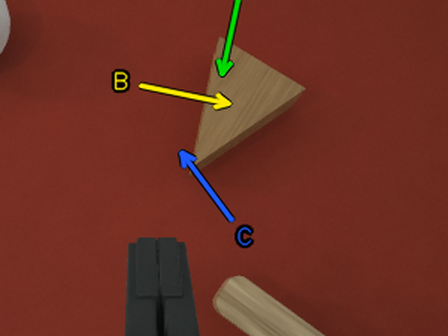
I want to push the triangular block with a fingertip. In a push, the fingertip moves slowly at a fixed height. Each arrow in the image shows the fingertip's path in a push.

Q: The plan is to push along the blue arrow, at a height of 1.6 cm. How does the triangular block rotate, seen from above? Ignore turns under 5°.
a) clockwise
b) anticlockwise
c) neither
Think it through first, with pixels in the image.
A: The push goes from [231, 219] to [181, 152].
In the image, it goes mostly up.
The center of mass is at [235, 105].
The push's line passes left of the center of mass.
Pushing up, left of the center of mass, turns it clockwise.
Answer: a
